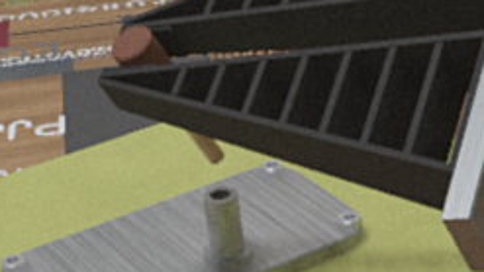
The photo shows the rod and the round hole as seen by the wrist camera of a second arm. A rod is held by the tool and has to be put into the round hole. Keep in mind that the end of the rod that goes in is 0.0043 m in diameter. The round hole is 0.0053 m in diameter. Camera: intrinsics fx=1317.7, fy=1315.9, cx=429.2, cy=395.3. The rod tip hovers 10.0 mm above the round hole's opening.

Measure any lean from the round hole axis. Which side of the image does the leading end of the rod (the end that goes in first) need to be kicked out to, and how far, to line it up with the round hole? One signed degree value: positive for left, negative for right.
22°
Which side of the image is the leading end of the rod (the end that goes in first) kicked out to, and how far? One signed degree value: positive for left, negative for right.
-22°
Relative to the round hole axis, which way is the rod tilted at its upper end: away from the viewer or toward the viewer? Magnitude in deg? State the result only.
Toward, 17°
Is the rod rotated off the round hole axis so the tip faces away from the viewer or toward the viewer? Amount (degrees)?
Away, 17°
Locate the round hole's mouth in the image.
(220, 194)
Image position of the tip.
(217, 157)
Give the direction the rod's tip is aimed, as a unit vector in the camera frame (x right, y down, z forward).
[0.34, 0.48, 0.81]
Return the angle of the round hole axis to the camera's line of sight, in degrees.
62°
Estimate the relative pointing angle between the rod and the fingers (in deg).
90°
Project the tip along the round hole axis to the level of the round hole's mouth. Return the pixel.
(222, 193)
